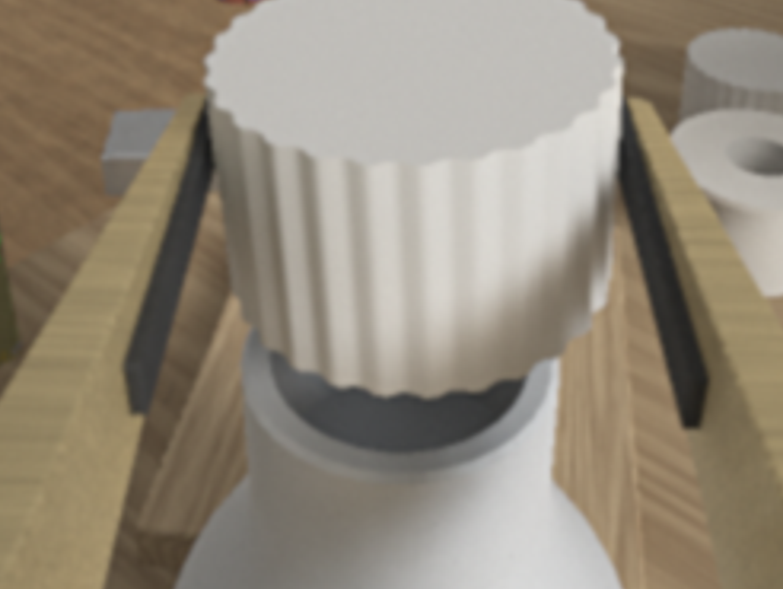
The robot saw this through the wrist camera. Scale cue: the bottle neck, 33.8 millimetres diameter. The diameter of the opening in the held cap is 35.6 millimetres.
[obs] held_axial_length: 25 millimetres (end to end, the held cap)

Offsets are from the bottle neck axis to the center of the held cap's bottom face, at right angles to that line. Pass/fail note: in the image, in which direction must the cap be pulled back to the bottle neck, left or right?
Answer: Left
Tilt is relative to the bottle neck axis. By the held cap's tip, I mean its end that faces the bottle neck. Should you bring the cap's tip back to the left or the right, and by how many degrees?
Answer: The left, 2°
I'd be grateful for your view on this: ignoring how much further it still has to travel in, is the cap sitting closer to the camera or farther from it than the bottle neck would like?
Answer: farther
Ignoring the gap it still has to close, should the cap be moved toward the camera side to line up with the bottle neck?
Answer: Yes
